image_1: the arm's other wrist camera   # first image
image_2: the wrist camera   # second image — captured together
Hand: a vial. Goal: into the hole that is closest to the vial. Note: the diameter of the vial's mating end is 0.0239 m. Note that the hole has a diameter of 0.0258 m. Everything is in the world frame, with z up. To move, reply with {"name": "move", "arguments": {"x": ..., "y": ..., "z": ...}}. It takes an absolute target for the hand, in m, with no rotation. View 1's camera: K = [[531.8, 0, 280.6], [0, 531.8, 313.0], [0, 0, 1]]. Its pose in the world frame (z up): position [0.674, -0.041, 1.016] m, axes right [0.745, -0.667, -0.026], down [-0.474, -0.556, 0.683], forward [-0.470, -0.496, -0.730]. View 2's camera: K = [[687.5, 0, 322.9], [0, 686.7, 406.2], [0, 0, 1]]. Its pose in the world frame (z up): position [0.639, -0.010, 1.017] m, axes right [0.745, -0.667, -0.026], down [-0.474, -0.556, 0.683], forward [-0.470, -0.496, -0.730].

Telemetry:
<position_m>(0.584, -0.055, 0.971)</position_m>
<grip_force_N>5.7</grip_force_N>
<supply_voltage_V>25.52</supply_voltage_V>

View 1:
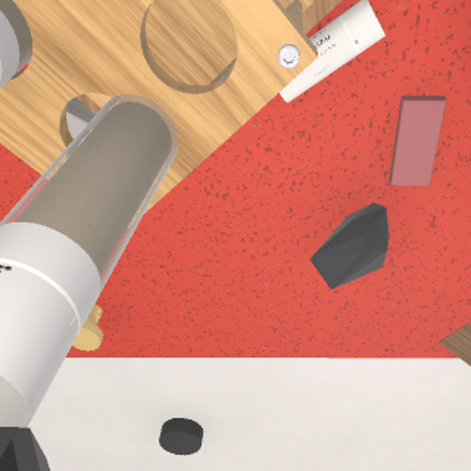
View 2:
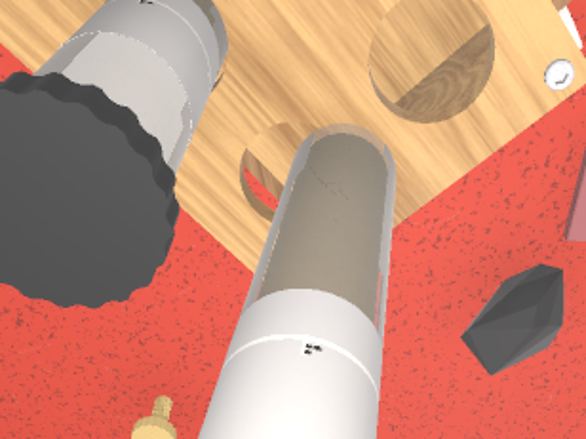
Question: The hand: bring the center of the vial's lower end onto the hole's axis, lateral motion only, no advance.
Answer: {"name": "move", "arguments": {"x": 0.575, "y": -0.049, "z": 0.971}}
